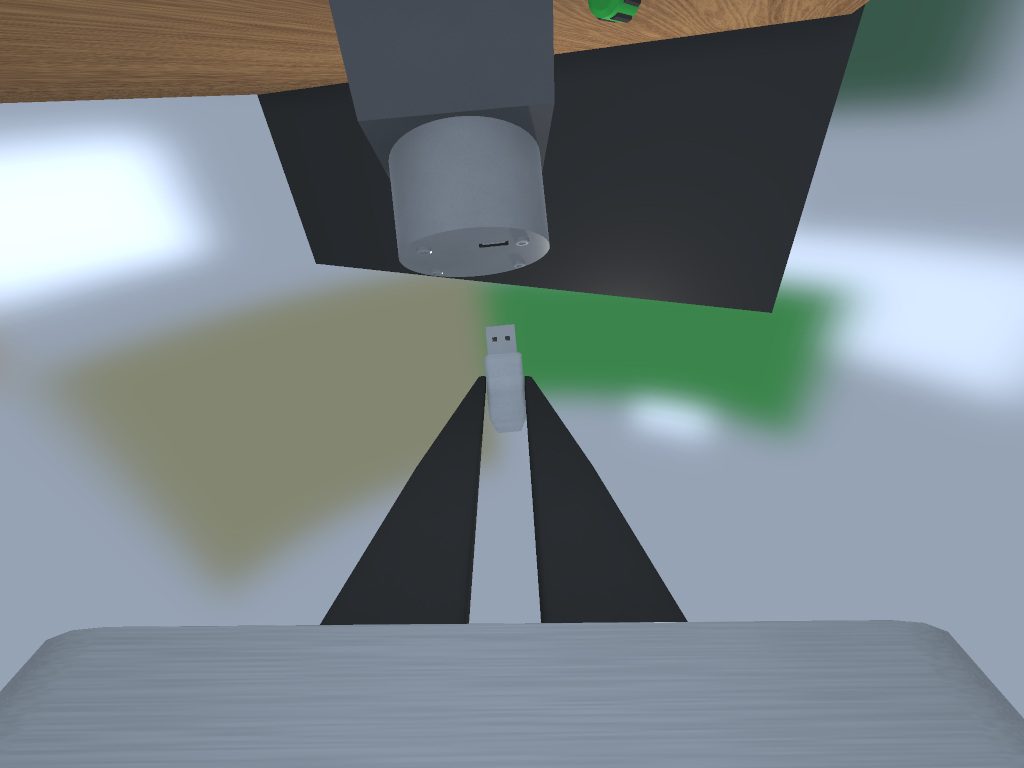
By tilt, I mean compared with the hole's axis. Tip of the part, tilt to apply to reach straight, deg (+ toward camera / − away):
5°
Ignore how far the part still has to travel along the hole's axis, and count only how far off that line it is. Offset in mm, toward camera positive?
2.5 mm
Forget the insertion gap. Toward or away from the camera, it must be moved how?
Away from the camera
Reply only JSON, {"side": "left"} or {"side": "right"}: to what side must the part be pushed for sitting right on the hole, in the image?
{"side": "right"}
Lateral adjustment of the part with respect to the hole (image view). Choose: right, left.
Right
